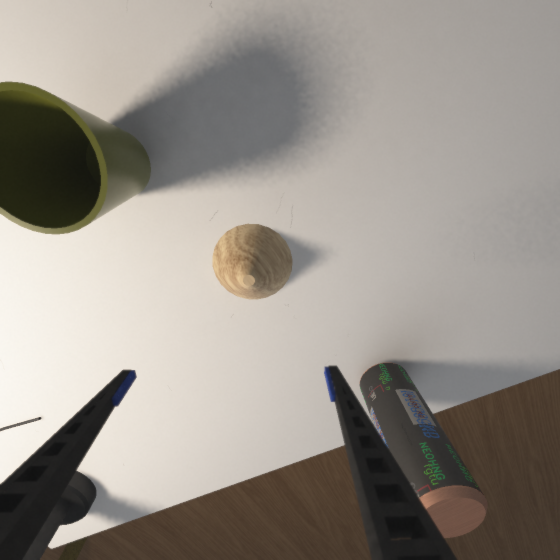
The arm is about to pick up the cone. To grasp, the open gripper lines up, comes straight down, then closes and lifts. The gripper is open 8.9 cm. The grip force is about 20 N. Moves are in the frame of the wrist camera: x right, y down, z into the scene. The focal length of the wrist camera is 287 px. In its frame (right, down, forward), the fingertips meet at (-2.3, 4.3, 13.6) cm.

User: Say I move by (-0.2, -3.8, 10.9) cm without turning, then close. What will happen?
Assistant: It slips out of the fingers as they lift.

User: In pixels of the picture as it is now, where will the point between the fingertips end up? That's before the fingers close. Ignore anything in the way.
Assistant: (250, 286)
